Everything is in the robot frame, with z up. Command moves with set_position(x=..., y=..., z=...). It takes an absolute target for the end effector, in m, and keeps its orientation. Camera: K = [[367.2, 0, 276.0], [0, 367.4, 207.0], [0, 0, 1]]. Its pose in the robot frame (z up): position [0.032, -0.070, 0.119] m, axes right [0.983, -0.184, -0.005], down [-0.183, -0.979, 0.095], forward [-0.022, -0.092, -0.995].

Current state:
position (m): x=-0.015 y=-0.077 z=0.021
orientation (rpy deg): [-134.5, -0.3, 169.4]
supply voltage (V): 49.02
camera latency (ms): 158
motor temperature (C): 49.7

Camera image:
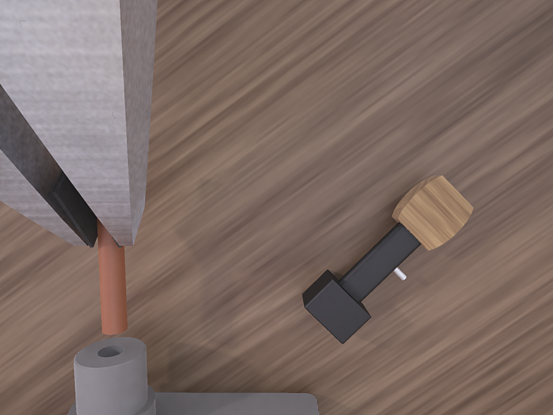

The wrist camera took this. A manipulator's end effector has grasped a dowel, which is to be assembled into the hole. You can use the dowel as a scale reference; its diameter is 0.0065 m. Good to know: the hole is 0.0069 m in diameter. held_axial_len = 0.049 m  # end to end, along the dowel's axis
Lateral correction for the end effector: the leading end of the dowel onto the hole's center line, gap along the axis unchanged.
set_position(x=-0.016, y=-0.077, z=0.021)
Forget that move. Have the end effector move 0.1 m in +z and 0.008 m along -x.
set_position(x=-0.023, y=-0.077, z=0.121)
